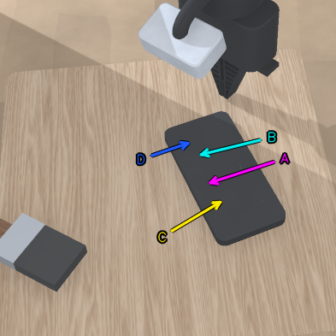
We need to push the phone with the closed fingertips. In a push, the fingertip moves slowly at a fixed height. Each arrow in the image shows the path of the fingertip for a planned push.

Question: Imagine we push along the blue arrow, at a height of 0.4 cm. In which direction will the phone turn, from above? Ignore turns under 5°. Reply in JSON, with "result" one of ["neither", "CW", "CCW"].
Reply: {"result": "CW"}
